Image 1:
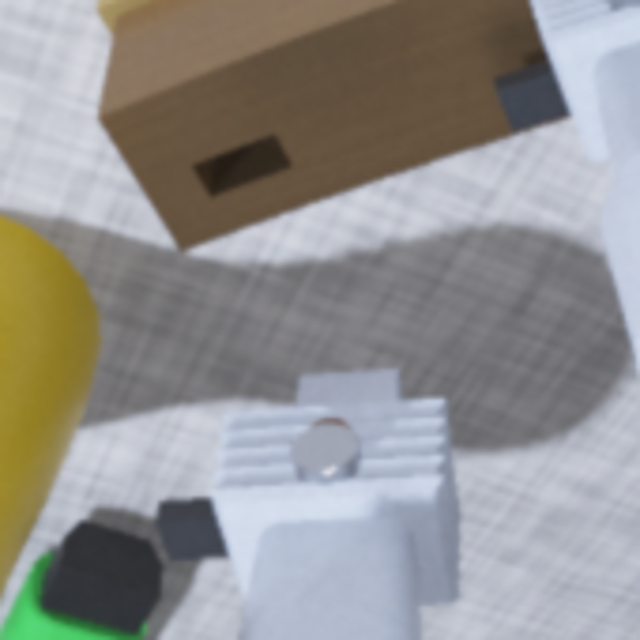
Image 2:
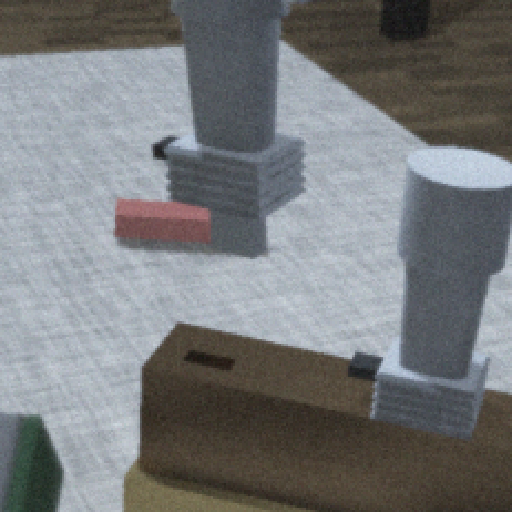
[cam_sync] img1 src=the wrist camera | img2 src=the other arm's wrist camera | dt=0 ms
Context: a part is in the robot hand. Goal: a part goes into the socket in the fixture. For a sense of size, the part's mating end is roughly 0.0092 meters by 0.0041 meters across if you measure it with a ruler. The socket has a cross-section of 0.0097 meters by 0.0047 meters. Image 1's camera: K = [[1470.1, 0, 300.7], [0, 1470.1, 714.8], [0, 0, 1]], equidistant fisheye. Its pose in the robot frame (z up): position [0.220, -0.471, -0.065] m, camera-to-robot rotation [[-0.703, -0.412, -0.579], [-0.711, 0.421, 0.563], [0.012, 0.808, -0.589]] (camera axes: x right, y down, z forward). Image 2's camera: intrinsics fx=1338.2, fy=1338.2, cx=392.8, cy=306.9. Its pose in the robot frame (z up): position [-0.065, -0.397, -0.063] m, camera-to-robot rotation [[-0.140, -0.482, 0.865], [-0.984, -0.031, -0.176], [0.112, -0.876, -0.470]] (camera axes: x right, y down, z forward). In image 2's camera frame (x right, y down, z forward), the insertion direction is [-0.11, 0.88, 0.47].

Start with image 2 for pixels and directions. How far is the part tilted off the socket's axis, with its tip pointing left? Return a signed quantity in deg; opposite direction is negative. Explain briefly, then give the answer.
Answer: Tip at (239, 250)
30 mm back along its center line: (233, 88)
If it were straight, that would be at (249, 90)
The difference has a component of 16.4 px left
At about 5.98 px/mm, that's 16.4 / 5.98 = 2.7 mm
Its rear end leans asin(2.7 / 30) = 5° that way, so its tip points right
=> -5

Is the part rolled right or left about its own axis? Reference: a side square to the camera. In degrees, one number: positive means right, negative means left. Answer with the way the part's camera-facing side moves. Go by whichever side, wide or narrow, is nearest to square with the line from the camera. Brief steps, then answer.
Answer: Across its tip, its midline runs from (218, 245) to (260, 255)
Square to the camera, that would run from (214, 251) to (263, 249)
So it's rolled about 34° left
=> -34

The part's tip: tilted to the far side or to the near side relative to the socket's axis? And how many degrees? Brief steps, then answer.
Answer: Tip at (239, 250)
30 mm back along its center line: (233, 88)
If it were straight, that would be at (249, 90)
The difference has a component of 1.9 px to the far side
At about 2.01 px/mm, that's 1.9 / 2.01 = 0.9 mm
Its rear end leans asin(0.9 / 30) = 2° that way, so its tip points to the near side
=> near side, 2°

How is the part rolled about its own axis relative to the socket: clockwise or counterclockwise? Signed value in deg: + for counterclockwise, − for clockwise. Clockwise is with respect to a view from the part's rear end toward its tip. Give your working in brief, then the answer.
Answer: Across its tip, its midline runs from (218, 245) to (260, 255)
Matched to the socket, that would run from (216, 247) to (262, 253)
So it's rolled about 14° clockwise
=> -14

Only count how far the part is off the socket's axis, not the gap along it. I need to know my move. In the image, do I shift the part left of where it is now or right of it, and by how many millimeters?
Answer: Left of it, 4.3 mm

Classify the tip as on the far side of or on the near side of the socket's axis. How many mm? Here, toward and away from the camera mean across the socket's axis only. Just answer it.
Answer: near side, 11.2 mm

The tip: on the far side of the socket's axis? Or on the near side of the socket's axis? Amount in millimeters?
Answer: near side, 11.2 mm
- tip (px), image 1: (352, 387)
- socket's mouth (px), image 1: (242, 165)
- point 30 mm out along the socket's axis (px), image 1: (236, 342)
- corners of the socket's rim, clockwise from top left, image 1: (191, 165), (275, 133), (293, 166), (210, 198)
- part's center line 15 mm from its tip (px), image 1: (342, 505)
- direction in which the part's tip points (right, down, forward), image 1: [0.08, -0.83, 0.56]
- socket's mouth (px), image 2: (209, 360)
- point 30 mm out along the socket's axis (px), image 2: (217, 221)
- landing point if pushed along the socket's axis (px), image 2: (230, 391)
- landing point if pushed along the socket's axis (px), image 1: (341, 208)

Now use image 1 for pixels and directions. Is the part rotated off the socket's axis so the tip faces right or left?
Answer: right

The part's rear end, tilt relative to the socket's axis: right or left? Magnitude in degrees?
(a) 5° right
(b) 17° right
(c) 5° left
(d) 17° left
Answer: c

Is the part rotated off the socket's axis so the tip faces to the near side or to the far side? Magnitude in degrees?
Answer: near side, 2°

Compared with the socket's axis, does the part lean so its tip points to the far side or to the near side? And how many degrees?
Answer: near side, 2°
